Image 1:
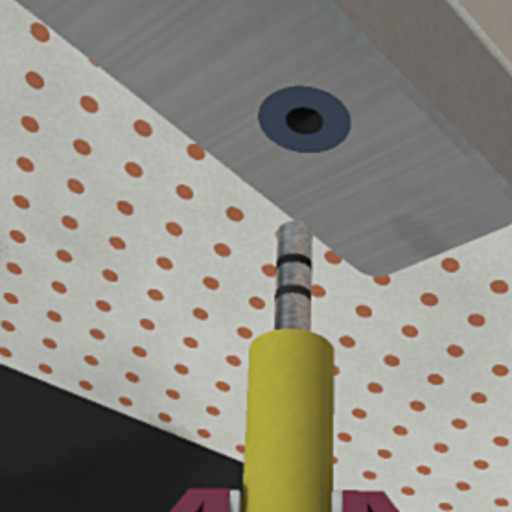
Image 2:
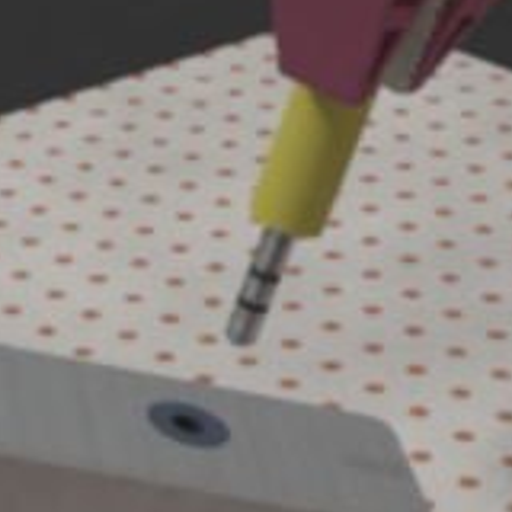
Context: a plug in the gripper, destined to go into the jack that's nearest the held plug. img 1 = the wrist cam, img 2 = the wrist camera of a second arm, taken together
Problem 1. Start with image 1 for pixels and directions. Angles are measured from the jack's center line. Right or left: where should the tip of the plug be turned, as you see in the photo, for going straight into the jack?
right
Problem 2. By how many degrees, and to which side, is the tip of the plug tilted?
4° to the left
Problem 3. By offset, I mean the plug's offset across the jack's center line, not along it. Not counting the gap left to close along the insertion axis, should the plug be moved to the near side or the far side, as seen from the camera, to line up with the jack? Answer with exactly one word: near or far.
near
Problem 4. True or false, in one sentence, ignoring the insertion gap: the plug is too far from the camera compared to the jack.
True, it is too far from the camera.
